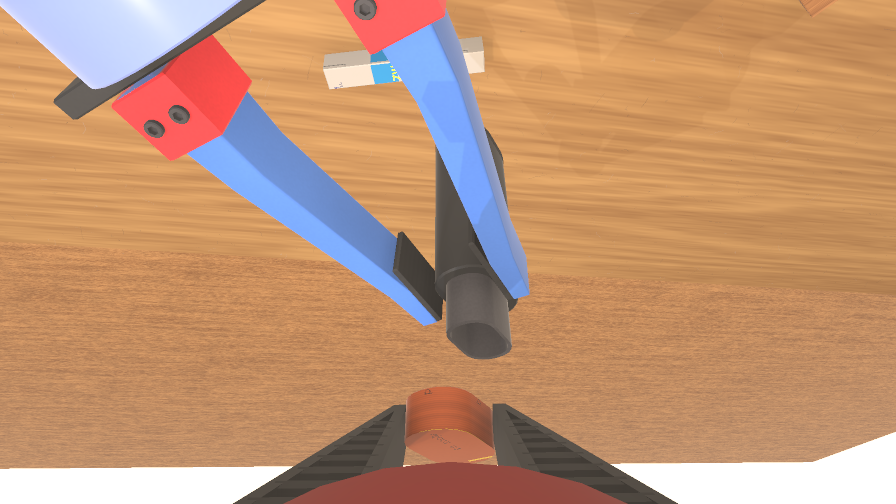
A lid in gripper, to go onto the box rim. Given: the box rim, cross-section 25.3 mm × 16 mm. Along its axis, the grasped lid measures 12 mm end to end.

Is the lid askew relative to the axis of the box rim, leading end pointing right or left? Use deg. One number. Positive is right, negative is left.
0

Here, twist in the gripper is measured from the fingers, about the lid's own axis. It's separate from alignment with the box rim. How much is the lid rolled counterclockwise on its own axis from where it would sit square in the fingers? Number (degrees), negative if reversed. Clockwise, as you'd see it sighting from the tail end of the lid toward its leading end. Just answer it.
30

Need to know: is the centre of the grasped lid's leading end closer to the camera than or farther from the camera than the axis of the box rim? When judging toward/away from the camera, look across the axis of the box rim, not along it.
Farther

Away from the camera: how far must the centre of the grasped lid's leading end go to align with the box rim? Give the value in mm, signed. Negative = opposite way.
-4.3

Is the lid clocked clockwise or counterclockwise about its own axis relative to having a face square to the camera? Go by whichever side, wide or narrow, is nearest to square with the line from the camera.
Counterclockwise
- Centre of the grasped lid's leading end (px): (450, 407)
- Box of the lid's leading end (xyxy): [406, 386, 492, 425]
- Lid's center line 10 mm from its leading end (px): (450, 440)
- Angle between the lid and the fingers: 50°
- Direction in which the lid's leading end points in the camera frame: [-0.01, -0.78, 0.63]
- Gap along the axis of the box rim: 19.4 mm
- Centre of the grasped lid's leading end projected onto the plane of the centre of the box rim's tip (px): (449, 348)
